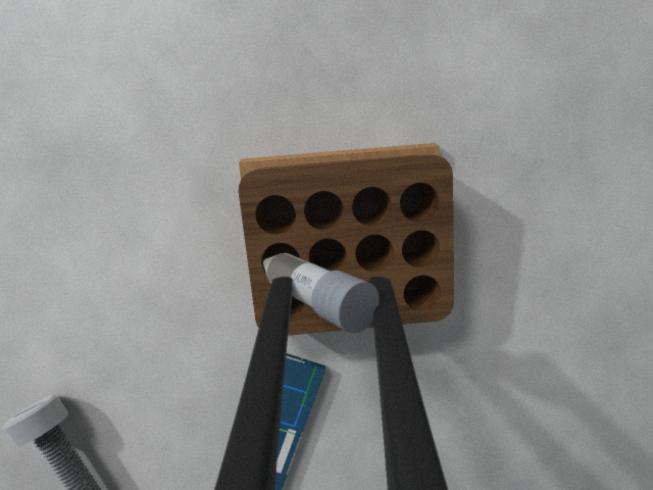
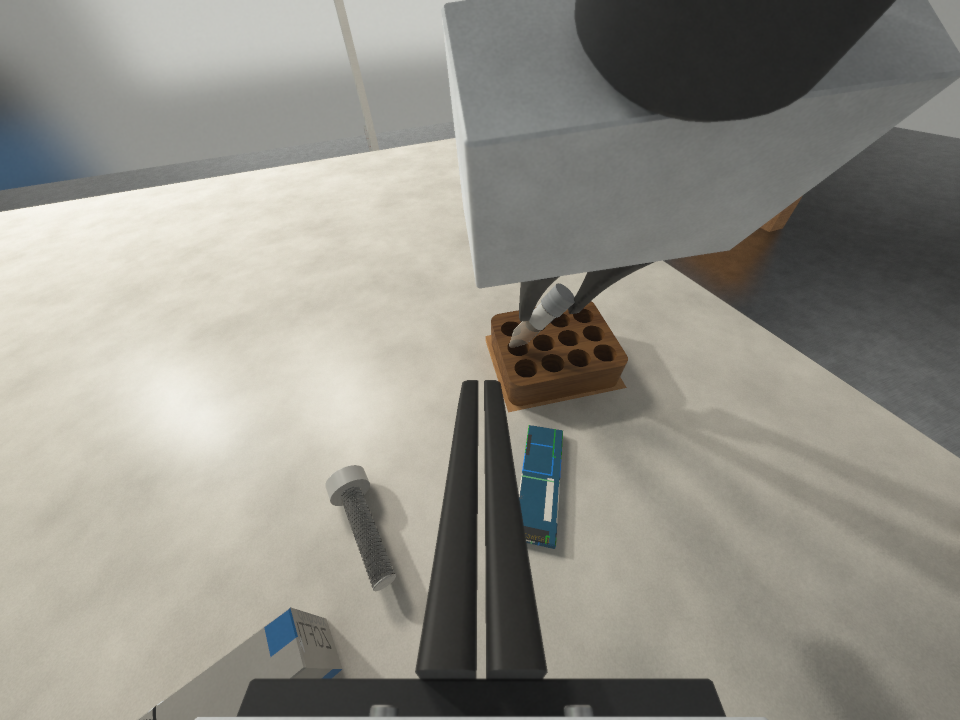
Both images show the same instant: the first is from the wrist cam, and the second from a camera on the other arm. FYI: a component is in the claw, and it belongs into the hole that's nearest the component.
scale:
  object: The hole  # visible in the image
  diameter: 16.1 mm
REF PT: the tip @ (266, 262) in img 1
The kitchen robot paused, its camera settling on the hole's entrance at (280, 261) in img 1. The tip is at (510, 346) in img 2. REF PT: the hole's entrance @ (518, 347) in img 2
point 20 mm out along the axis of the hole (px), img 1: (277, 276)
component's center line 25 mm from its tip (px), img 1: (301, 279)
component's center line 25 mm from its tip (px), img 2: (532, 324)
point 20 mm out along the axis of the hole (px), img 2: (519, 328)
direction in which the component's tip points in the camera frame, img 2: [-0.54, 0.56, 0.63]
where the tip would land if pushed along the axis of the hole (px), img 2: (510, 348)
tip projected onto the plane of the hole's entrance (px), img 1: (267, 261)
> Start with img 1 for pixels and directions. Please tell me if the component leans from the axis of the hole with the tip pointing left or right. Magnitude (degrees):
33° left
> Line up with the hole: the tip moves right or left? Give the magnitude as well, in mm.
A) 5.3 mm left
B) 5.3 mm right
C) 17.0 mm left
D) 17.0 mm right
B
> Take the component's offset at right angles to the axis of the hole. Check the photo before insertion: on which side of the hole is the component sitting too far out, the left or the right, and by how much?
The left, 5.3 mm
